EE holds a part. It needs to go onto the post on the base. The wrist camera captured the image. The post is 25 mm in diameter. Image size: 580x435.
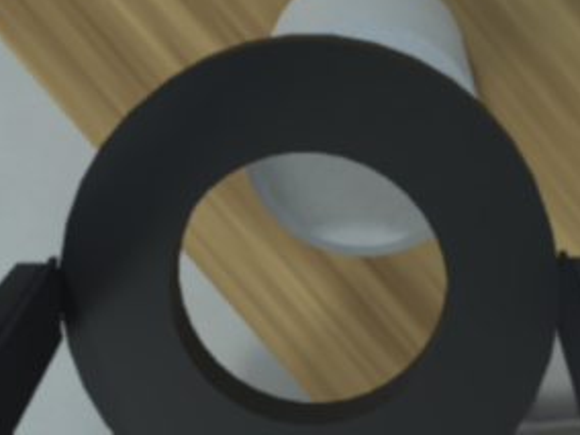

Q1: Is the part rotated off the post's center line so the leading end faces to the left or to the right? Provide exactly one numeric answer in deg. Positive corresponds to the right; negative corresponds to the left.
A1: 3

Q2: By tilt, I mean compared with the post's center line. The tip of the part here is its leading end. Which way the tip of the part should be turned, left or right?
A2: It should be turned to the left.

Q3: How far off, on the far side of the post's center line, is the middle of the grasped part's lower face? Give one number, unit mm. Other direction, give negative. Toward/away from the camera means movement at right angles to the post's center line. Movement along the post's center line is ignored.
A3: 9.9

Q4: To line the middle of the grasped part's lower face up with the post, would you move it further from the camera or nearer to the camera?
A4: Nearer

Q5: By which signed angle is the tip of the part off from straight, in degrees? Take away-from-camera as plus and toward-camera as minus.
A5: +5°

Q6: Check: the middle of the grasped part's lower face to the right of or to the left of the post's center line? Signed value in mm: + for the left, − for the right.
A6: 3.8

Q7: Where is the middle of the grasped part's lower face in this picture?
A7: (312, 272)

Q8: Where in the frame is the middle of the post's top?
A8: (362, 148)

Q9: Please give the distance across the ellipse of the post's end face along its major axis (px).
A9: 207

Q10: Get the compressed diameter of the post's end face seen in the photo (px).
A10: 197

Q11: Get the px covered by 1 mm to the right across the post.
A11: 9.9

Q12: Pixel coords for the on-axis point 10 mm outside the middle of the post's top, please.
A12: (361, 184)

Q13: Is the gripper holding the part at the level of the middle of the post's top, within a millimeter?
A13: No

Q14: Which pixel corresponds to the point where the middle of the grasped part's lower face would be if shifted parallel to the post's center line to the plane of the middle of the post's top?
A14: (316, 237)
